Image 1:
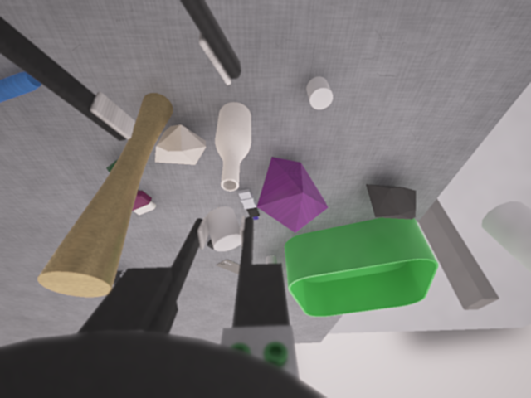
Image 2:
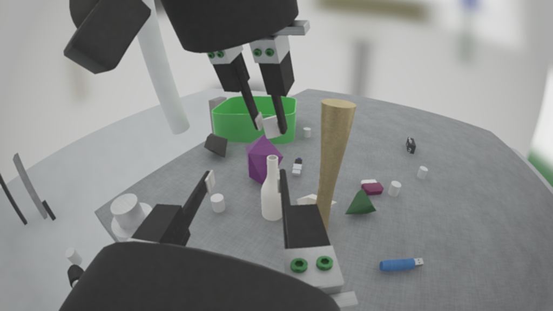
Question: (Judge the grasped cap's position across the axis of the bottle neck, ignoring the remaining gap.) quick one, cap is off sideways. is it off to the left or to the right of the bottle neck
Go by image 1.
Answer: to the left

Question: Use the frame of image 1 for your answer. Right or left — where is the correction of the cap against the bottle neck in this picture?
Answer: Right

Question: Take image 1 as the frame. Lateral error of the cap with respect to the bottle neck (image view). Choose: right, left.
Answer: Left

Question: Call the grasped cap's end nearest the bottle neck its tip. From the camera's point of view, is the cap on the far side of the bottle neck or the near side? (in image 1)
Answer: The near side

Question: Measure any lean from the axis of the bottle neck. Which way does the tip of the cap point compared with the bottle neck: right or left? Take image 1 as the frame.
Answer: Left
